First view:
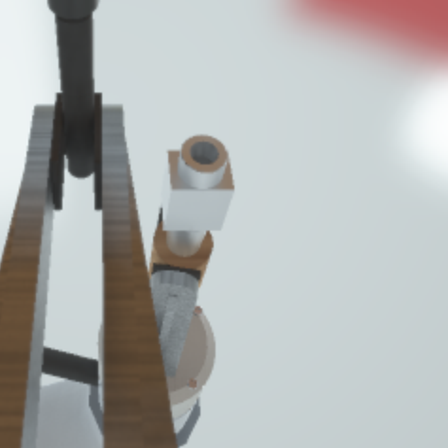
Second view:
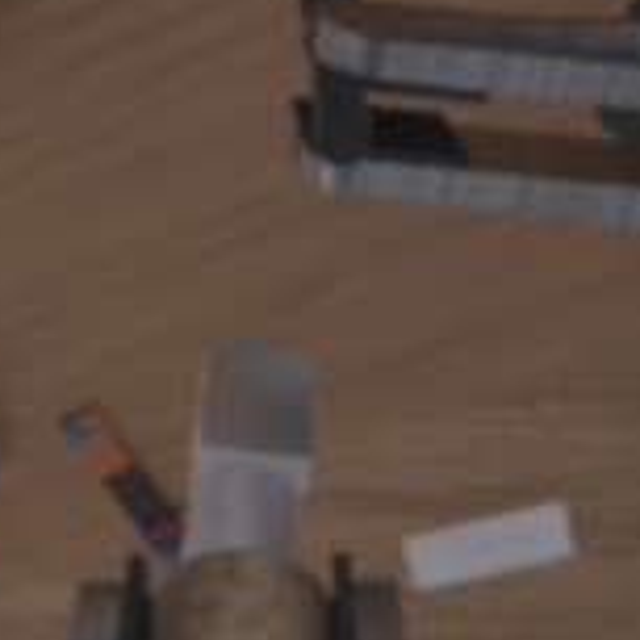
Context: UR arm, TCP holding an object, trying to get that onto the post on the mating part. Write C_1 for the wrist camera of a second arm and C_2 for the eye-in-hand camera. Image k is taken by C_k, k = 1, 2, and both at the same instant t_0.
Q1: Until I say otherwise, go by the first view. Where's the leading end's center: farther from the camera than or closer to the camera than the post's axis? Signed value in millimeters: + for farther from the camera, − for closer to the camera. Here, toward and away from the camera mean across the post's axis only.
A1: 11.2
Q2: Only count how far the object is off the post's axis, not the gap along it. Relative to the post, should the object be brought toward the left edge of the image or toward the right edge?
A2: It should be brought toward the left edge.
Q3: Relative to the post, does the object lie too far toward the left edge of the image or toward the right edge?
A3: It lies too far toward the right edge.
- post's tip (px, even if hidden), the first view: (81,169)
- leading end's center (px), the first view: (204,152)
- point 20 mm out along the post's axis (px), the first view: (83,209)
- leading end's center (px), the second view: (249,373)
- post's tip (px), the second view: (344,144)
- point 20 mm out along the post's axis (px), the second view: (351,214)
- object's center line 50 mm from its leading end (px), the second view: (242,614)
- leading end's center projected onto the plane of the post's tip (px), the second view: (250,364)
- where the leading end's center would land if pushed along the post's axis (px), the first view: (205,147)
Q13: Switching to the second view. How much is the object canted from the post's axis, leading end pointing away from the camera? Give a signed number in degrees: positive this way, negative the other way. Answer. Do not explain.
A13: 0
